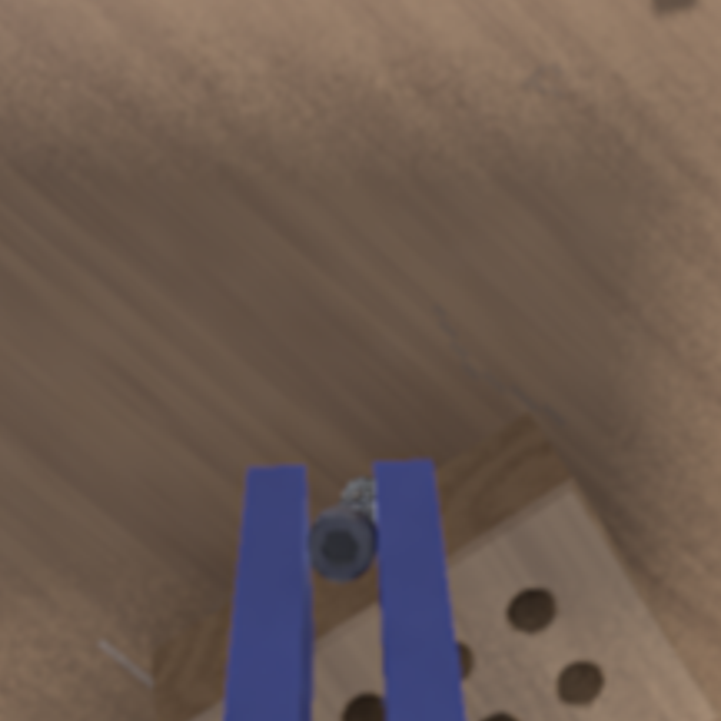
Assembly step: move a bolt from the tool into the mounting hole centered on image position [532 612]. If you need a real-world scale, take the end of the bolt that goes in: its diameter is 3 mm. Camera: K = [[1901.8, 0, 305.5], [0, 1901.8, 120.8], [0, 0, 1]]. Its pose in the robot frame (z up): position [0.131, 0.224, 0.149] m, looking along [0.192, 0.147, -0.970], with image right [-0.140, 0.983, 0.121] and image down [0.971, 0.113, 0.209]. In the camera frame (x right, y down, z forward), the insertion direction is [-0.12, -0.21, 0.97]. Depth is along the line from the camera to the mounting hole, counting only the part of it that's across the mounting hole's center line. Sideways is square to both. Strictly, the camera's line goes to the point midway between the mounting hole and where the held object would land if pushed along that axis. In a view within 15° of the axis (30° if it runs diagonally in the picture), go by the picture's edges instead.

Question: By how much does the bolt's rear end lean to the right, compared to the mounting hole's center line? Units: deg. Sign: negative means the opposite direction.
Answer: -6
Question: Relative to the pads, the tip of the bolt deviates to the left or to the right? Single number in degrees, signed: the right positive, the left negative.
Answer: 5
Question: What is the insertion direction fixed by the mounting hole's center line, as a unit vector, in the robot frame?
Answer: [0.00, 0.00, -1.00]
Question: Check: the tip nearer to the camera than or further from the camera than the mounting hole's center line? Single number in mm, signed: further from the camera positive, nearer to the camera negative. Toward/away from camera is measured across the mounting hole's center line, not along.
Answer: -18.7
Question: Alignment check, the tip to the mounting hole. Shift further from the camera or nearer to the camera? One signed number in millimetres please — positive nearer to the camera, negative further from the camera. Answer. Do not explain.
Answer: -18.7
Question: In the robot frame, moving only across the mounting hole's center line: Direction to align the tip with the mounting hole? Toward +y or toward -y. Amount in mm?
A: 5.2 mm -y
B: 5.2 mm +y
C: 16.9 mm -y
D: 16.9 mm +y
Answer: D
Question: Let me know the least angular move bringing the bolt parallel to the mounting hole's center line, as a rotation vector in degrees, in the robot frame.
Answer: [-15, 12, 0]
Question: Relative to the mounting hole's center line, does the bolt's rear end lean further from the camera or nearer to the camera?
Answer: Nearer
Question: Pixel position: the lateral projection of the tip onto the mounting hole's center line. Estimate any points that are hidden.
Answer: (551, 648)
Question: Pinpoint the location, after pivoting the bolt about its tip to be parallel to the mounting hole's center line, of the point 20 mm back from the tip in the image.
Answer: (409, 615)
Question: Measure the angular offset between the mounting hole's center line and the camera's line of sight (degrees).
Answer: 30°
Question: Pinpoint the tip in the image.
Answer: (364, 495)
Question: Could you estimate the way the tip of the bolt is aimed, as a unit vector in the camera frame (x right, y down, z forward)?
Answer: [0.11, 0.03, 0.99]
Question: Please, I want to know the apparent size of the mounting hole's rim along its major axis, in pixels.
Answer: 51 px
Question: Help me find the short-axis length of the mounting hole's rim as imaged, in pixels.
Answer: 45 px
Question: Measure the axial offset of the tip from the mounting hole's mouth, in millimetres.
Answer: 6.3 mm
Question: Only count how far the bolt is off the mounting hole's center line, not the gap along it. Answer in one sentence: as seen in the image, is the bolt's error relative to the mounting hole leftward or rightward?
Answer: Its error is leftward.
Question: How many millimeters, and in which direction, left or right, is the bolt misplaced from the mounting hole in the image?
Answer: 8.4 mm, left
